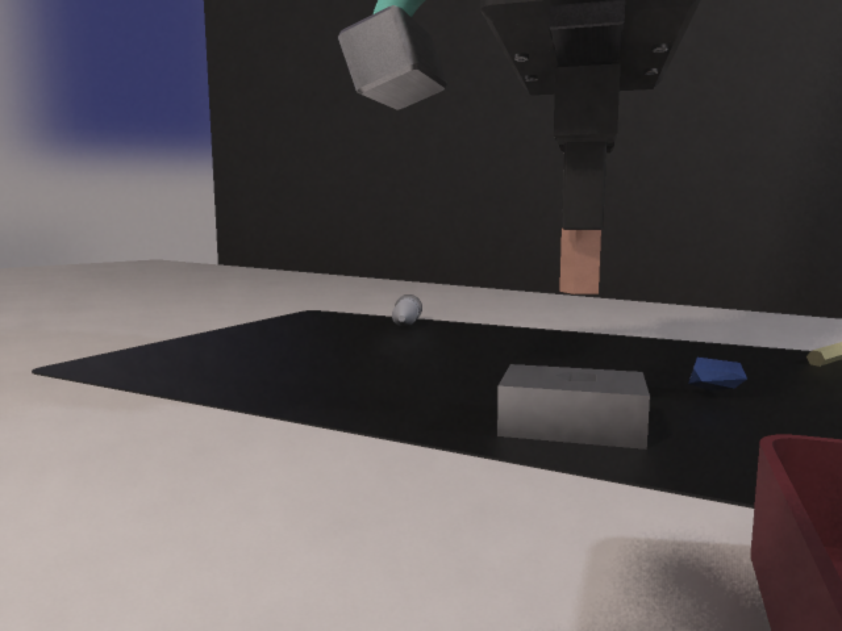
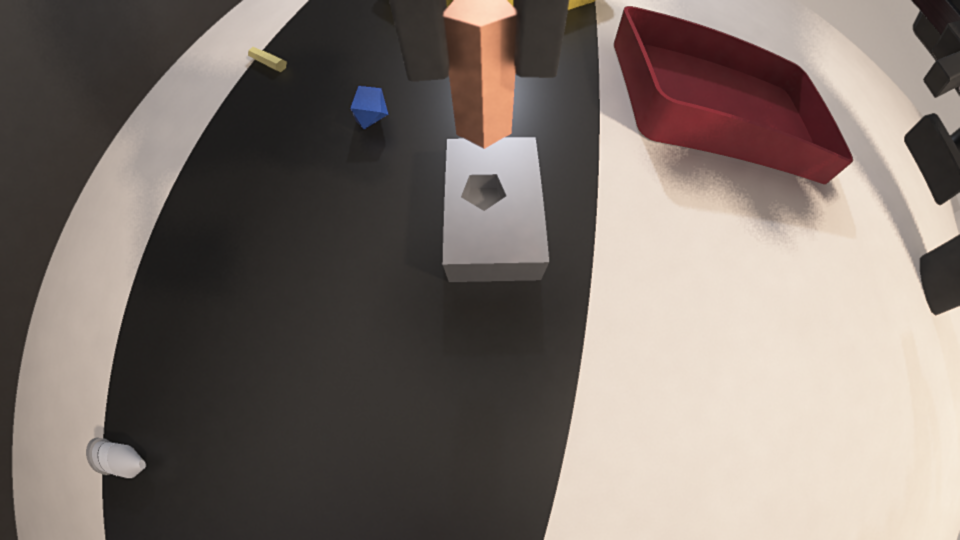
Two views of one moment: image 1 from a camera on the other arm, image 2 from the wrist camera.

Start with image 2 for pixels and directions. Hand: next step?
It's lined up and straight, so slide it straight in.

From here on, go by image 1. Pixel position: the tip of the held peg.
[580, 292]

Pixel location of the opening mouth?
[577, 376]

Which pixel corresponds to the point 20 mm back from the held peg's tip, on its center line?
[582, 239]

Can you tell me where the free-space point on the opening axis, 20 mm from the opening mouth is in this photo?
[579, 326]

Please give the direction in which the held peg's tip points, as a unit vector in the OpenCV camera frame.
[0.00, 0.99, 0.16]

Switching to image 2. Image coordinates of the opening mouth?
[483, 190]

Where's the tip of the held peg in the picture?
[483, 127]

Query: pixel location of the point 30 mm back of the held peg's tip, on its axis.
[480, 38]

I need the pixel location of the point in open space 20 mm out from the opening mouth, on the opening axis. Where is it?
[482, 156]

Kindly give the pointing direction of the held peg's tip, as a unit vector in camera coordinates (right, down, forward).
[0.03, 0.33, 0.94]

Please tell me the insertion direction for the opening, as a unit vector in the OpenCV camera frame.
[0.02, 0.33, 0.94]

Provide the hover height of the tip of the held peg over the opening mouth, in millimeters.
33.2 mm

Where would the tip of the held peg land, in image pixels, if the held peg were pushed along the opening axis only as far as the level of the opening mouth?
[484, 190]

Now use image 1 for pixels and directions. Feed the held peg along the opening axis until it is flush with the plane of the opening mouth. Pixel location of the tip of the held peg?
[577, 376]
